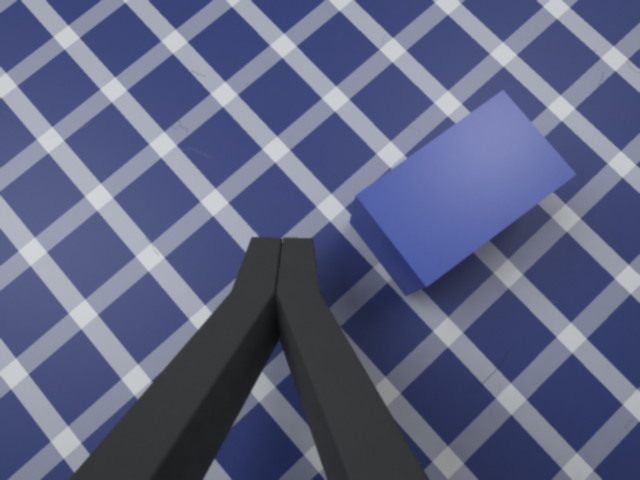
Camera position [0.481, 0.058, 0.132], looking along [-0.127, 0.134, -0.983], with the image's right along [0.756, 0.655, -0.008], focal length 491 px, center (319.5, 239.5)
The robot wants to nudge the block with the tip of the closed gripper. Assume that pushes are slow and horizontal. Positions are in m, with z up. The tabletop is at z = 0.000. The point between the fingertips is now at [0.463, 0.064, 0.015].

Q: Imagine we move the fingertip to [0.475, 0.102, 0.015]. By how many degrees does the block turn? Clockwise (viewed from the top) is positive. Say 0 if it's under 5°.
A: 26

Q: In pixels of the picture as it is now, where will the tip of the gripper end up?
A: [422, 181]

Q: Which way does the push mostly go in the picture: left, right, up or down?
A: right

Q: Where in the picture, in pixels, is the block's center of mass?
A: [450, 201]

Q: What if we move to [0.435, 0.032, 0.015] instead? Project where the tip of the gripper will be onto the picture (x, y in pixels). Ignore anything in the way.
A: [103, 290]

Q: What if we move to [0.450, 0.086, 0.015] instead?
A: [300, 164]

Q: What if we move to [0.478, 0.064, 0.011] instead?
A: [330, 305]

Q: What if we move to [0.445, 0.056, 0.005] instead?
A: [213, 247]
